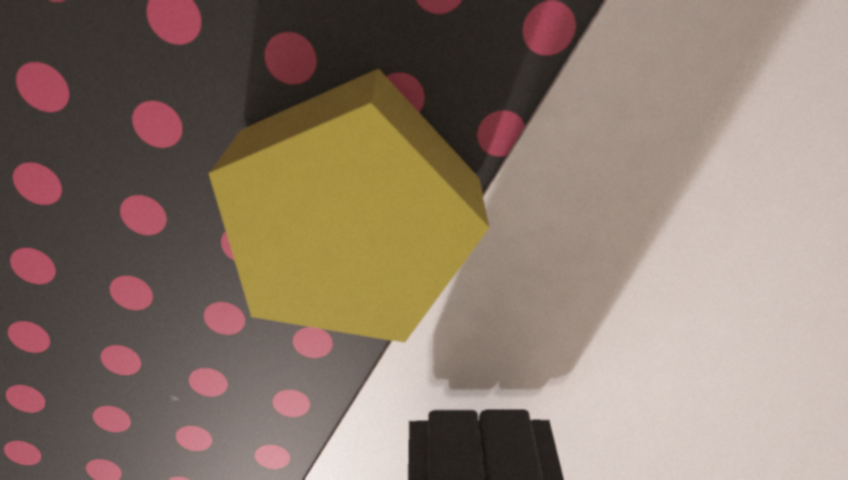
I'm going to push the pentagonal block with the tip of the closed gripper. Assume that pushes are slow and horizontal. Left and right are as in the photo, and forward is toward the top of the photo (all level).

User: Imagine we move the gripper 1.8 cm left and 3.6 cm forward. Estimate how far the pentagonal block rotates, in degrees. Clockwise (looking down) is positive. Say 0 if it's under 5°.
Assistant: 0

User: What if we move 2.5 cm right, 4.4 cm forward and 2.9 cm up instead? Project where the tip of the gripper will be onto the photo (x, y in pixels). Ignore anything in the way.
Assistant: (746, 349)
